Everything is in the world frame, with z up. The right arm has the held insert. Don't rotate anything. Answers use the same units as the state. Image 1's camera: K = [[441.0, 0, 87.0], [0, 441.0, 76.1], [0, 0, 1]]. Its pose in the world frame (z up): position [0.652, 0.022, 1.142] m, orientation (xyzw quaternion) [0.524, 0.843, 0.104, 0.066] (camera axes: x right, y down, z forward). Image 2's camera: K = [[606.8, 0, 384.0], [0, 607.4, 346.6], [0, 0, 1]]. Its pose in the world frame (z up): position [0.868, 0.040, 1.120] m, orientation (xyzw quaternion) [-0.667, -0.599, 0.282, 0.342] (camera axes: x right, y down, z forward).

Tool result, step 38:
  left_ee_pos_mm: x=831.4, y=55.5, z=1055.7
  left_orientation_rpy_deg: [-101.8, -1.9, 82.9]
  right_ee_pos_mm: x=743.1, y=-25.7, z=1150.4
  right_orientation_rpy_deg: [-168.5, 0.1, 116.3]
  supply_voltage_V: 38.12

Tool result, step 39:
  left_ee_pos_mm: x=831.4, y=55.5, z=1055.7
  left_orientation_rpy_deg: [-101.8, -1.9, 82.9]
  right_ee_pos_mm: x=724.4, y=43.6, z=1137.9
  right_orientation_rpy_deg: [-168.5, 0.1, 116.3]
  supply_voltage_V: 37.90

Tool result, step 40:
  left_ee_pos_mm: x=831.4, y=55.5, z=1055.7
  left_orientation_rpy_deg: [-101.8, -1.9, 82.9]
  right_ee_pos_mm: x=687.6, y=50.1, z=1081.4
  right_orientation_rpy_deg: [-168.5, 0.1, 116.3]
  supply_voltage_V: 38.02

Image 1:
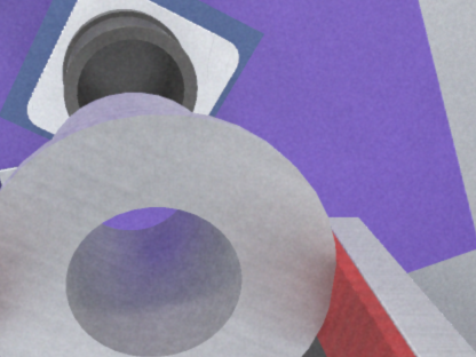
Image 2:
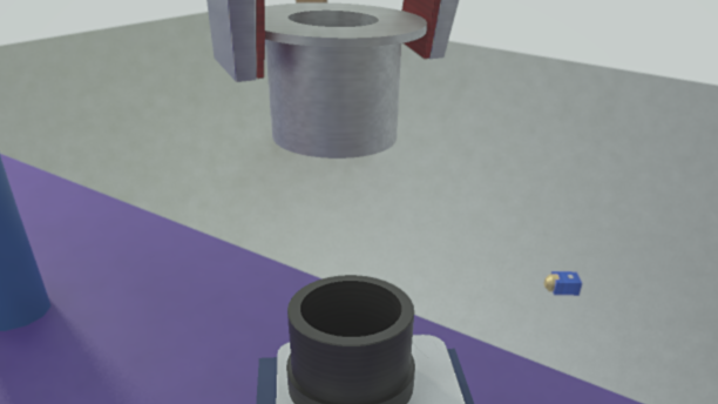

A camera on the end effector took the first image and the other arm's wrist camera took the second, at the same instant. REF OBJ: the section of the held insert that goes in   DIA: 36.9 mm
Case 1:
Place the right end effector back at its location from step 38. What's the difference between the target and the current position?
x=55.5, y=-75.8, z=69.0

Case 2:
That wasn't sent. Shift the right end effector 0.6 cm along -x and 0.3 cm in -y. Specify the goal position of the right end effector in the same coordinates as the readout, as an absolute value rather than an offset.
x=681.6, y=47.1, z=1081.4

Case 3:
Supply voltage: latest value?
38.02 V

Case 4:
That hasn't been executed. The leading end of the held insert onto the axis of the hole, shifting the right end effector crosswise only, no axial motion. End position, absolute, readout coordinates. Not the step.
x=685.0, y=55.2, z=1081.4
